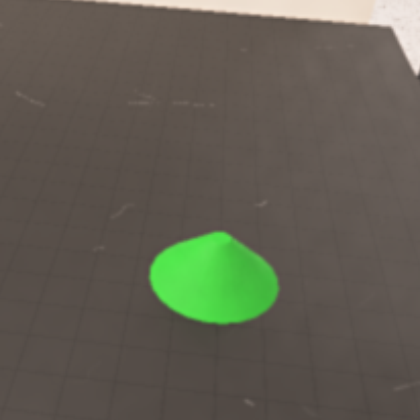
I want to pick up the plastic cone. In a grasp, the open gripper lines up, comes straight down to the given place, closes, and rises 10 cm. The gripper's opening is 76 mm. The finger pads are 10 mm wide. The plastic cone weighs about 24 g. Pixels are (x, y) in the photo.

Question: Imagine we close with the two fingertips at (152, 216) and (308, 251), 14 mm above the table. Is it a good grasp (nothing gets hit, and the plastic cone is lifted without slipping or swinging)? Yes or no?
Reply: No
